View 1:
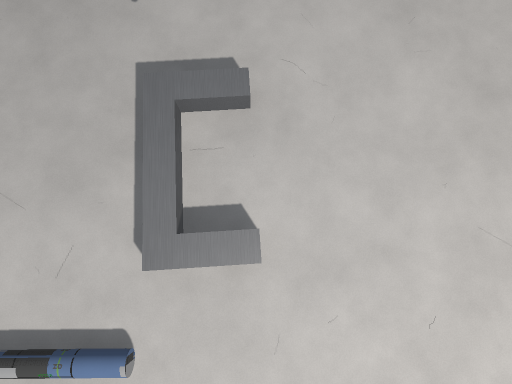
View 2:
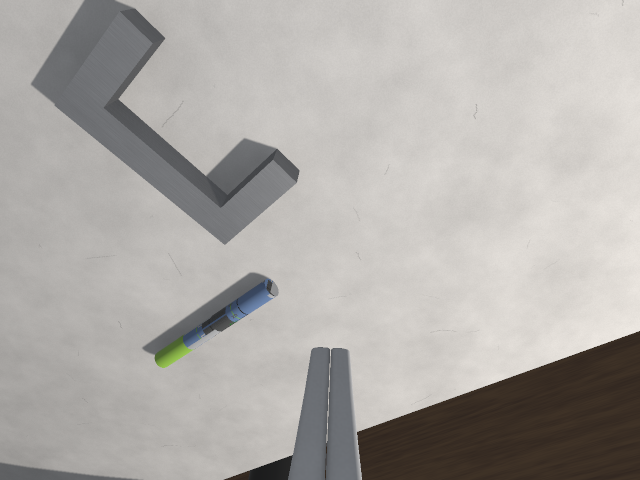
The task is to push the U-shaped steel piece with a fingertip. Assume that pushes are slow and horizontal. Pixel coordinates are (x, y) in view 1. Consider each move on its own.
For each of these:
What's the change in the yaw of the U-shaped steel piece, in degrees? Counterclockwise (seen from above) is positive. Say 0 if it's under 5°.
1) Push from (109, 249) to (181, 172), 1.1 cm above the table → 11
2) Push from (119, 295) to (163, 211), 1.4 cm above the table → 12
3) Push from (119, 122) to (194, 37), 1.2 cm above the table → -10
